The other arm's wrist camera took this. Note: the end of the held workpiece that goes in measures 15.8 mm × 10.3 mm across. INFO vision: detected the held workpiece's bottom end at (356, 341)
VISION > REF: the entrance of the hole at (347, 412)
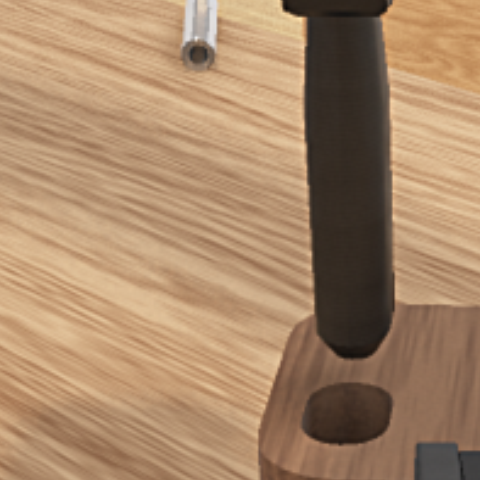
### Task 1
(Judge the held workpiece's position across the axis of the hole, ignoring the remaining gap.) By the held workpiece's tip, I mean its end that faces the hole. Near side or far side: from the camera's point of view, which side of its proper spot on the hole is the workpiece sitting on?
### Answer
Far side
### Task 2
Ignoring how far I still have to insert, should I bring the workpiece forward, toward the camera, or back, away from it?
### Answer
I should bring it forward.
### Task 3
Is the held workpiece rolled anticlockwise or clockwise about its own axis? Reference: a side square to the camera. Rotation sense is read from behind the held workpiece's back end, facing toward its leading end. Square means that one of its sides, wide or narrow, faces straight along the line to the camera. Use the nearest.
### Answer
Clockwise
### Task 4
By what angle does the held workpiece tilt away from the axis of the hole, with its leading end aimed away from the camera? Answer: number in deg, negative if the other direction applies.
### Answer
4
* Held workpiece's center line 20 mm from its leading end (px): (351, 210)
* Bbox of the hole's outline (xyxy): [301, 382, 393, 445]
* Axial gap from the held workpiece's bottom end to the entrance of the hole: 5 mm
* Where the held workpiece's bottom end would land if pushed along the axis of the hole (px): (357, 375)
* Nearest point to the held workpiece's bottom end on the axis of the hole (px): (346, 378)
